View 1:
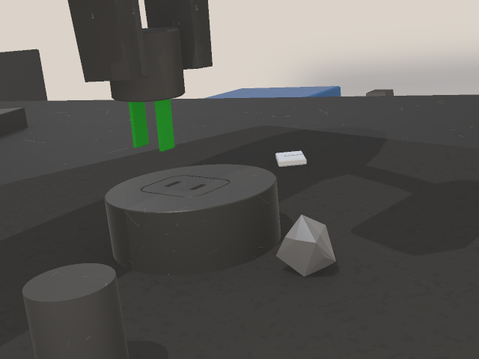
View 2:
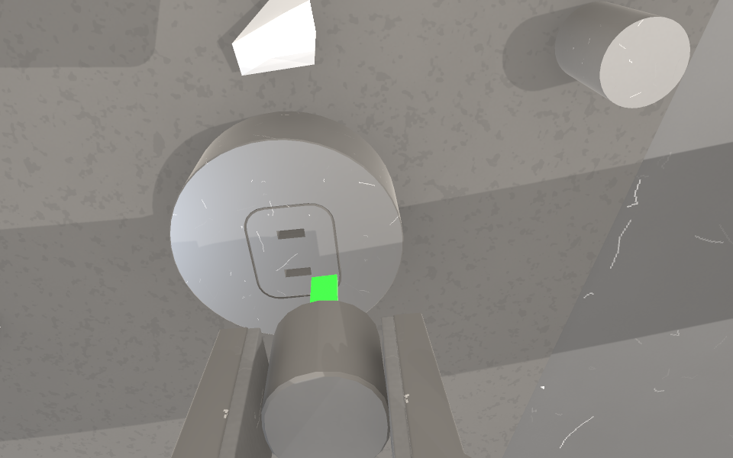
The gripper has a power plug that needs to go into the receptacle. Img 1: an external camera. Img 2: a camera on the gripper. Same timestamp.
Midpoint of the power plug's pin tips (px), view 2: (328, 298)
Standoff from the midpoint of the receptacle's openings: 16.1 mm
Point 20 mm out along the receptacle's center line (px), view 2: (288, 298)

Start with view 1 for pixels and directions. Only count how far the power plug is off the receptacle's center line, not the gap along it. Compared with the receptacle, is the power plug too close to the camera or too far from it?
Too close

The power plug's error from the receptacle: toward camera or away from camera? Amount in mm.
Toward camera, 3.4 mm.
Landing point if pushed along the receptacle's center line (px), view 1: (159, 191)

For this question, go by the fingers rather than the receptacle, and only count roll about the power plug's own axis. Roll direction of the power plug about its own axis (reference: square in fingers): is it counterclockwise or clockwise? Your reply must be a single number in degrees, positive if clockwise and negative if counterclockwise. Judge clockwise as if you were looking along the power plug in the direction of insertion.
-2
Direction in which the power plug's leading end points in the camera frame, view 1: [0.06, 0.95, 0.30]
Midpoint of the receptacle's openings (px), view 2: (294, 253)
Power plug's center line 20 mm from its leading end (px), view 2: (327, 351)
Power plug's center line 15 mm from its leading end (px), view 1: (149, 106)

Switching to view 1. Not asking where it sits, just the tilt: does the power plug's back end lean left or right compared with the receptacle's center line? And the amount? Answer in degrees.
1° right
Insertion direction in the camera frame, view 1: [0.09, 0.96, 0.25]
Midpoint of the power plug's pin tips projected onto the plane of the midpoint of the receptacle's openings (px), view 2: (329, 263)

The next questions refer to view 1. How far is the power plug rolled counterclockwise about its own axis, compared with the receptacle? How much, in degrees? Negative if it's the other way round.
1

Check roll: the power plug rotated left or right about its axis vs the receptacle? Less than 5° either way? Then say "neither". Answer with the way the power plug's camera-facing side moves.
neither

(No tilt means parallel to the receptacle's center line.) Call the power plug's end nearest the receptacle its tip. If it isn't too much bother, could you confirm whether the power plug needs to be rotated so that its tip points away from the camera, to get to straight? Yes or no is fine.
No

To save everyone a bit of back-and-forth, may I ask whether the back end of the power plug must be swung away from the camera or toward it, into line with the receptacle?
Away
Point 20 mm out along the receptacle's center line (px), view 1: (178, 132)
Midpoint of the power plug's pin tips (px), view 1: (154, 148)
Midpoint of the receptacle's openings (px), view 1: (185, 185)

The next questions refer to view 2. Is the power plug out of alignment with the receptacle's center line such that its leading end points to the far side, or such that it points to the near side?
Far side

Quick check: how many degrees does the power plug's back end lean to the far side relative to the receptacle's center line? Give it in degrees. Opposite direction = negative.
-3
